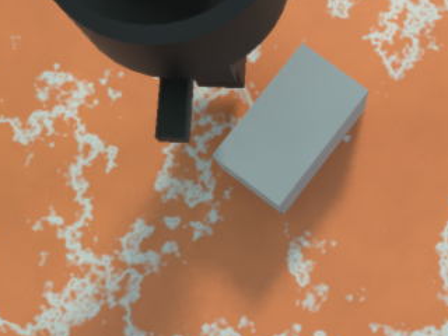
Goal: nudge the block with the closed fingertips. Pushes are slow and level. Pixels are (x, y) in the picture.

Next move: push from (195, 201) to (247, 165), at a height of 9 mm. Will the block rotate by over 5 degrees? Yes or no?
No
